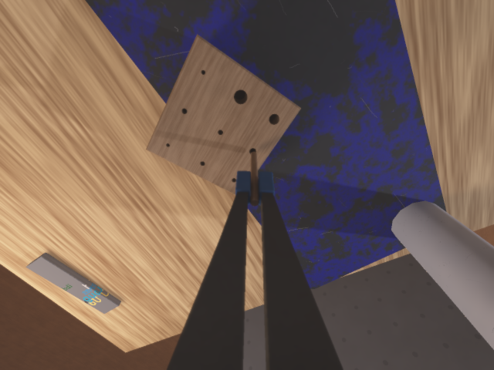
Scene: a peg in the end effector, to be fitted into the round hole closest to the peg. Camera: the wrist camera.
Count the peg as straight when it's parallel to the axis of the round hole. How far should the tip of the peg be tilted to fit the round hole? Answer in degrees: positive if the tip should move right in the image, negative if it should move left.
-6°
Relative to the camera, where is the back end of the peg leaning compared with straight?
Away from the camera
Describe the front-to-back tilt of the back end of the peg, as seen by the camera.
Leaning away from the camera
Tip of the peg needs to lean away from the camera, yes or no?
Yes
